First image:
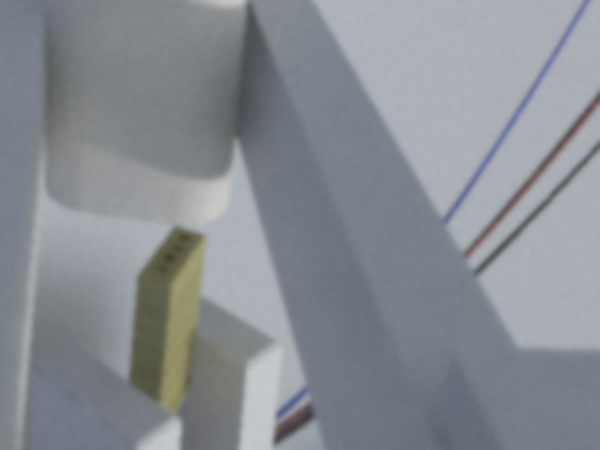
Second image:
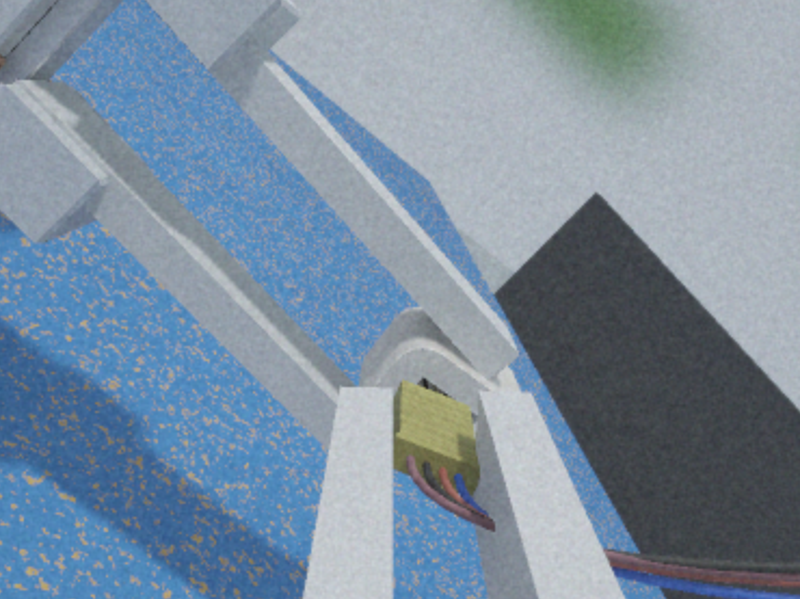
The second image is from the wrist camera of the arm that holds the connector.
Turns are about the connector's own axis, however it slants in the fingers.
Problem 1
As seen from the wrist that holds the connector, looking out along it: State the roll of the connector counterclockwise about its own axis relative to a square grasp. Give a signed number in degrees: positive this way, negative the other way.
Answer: -21

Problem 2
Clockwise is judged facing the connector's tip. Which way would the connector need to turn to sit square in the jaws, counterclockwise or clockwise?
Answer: Clockwise

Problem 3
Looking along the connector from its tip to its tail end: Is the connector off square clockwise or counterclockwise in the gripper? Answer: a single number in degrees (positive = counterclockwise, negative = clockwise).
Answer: 21
